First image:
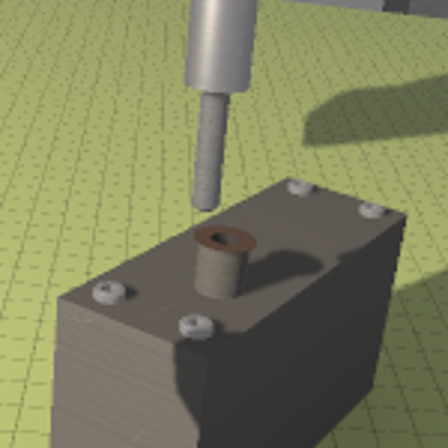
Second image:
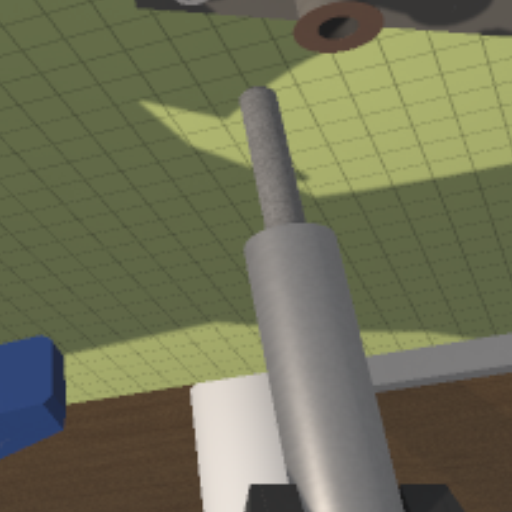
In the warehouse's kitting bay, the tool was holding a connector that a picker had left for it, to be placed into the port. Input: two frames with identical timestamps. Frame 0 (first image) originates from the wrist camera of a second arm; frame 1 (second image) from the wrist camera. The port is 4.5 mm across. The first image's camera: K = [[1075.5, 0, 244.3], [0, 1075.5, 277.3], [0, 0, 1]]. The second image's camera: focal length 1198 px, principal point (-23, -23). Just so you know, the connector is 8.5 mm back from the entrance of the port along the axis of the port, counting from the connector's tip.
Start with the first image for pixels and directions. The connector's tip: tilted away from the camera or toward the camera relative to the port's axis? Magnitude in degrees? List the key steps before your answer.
If it were straight, the connector would be seen about 68° from end-on
It's seen about 70° from end-on
Its back end leans 70 - 68 = 2° away from the camera, so its tip points toward the camera
=> Toward, 2°
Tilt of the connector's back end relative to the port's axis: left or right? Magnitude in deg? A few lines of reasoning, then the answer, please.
Tip at (204, 208)
20 mm back along its center line: (217, 70)
If it were straight, that would be at (220, 72)
The difference has a component of 2.8 px left
At about 7.38 px/mm, that's 2.8 / 7.38 = 0.4 mm
Its back end leans asin(0.4 / 20) = 1° that way, so its tip points right
=> Left, 1°
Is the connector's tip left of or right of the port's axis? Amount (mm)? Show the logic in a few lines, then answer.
Tip at (204, 208), port at (225, 238)
Gap along the axis ≈ 8.5 mm
Pushed straight in, it lands at (198, 262)
Its miss has a component of 24.0 px left
Scale that way ≈ 6.63 px/mm
Offset = 24.0 / 6.63 = 3.6 mm
=> Left, 3.6 mm
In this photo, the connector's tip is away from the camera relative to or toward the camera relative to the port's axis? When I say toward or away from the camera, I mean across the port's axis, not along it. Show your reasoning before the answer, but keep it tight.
The first image: tip at (204, 208), port at (225, 238)
The second image: tip at (256, 92), port at (338, 27)
Let g be the gap along the axis, d the offset away from the first image's camera, and s the offset to the right in the first image
s ≈ -3.6 mm
In the first image it looks 3.9 mm out along the axis: 0.92 g + 0.4 d = 3.9
In the second image it looks -9.8 mm across the axis (right is positive): 1.0 d + 0.02 s = -9.8
Solving: g = 8.5 mm, d = -9.7 mm
=> Toward
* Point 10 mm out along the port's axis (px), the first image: (233, 178)
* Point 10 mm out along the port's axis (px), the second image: (355, 103)
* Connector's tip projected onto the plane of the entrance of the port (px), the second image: (245, 28)
